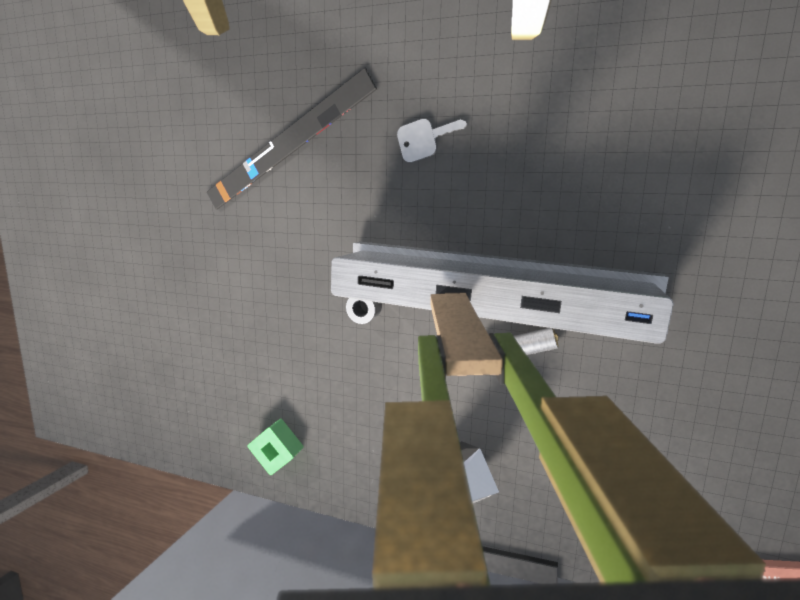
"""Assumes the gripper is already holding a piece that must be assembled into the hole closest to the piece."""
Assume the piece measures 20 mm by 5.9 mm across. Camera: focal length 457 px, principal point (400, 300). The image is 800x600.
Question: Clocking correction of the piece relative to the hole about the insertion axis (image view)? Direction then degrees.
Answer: CW 5 deg

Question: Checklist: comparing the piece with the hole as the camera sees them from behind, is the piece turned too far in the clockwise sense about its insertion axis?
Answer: No

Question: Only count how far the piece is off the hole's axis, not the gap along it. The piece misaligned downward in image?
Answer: Yes

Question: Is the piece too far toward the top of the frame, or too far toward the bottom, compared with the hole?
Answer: Too far toward the bottom

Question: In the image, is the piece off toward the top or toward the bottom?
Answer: Bottom

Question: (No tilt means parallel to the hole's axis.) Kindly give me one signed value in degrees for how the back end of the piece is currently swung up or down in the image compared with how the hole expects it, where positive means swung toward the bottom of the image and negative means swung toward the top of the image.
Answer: +2°

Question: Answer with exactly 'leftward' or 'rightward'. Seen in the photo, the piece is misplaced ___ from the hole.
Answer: leftward

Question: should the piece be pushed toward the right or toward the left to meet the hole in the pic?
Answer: toward the right

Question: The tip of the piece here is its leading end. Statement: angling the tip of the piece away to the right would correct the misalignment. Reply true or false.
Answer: true

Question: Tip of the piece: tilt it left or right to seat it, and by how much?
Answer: Right by 19°

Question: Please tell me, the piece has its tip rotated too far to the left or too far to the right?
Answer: Too far to the left.
